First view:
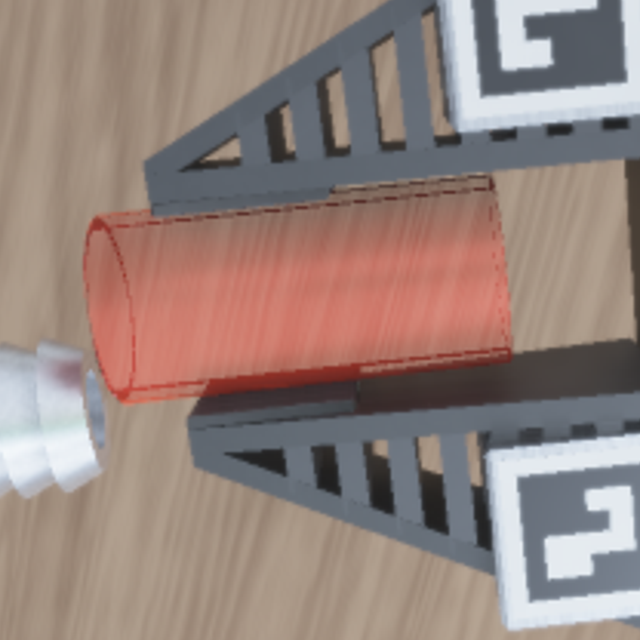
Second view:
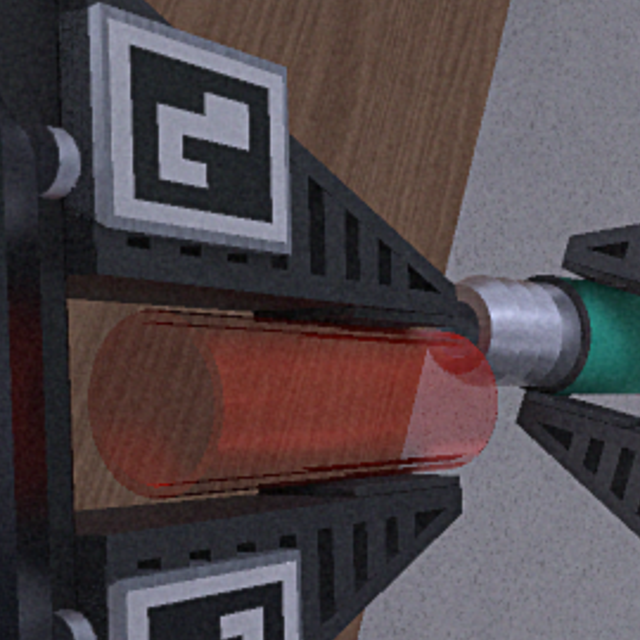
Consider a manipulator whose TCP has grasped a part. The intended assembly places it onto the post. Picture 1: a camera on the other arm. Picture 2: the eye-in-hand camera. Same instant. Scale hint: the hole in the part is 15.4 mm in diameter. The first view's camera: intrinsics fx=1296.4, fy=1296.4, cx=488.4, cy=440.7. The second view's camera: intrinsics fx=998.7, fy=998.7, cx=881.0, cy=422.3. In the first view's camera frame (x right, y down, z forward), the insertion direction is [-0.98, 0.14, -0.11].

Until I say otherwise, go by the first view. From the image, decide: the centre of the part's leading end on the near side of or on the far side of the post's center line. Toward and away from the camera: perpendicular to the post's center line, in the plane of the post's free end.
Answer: near side
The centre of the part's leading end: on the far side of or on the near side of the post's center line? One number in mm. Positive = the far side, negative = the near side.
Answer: -2
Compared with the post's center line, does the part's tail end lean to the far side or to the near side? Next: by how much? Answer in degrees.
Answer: near side, 4.5 deg
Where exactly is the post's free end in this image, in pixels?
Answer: (96, 409)
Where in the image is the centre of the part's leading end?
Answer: (111, 310)
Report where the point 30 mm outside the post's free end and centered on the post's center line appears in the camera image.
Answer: (408, 369)
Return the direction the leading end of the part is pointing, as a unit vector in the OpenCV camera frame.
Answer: [-0.99, 0.11, -0.03]
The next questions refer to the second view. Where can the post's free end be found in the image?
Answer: (457, 329)
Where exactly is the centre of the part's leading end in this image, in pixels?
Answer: (442, 400)
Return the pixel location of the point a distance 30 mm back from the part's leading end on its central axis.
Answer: (221, 403)
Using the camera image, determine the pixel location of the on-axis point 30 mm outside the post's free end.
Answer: (230, 314)
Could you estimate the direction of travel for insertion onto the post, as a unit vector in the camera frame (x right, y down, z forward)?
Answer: [0.39, -0.03, 0.92]
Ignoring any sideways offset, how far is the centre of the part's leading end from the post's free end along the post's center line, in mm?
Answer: 3 mm
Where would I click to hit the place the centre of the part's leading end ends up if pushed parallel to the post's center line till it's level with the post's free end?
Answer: (461, 400)
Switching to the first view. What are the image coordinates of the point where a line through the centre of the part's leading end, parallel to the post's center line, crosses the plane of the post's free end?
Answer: (77, 314)
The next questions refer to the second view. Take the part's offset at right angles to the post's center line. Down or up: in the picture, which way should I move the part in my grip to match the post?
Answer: up
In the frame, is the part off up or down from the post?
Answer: down
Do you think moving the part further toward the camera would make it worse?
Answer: Yes
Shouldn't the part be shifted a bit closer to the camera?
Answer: No
